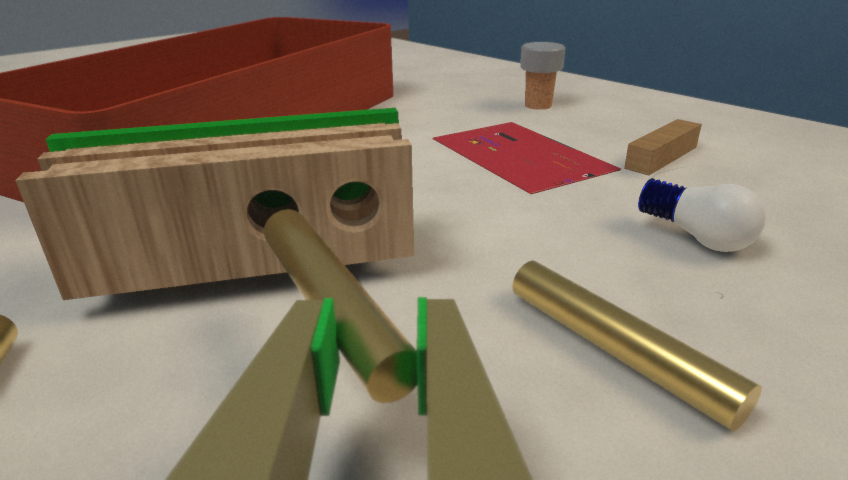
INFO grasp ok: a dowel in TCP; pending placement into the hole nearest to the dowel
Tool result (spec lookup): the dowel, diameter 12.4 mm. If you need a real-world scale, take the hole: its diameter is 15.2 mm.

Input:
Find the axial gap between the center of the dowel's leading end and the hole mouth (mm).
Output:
9.7

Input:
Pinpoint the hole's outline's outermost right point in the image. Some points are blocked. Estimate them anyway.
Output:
(299, 215)

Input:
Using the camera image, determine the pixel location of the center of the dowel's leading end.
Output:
(285, 229)

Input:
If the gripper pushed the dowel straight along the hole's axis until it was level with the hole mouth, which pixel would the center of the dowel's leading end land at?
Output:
(285, 214)

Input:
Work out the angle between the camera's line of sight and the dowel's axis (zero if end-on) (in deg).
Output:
31

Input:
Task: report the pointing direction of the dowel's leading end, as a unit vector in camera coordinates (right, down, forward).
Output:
[-0.49, -0.43, 0.76]

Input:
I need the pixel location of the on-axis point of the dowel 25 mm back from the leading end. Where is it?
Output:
(316, 270)

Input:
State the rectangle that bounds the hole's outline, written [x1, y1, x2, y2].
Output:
[246, 191, 299, 237]

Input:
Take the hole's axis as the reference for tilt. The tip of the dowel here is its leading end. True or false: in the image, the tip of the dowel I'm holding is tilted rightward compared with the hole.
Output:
False

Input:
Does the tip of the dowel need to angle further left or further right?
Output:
Further right

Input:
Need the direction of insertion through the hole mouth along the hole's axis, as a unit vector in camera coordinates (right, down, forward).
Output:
[-0.22, -0.48, 0.85]

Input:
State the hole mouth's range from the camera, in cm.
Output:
17.4 cm

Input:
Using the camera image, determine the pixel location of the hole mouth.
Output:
(273, 215)
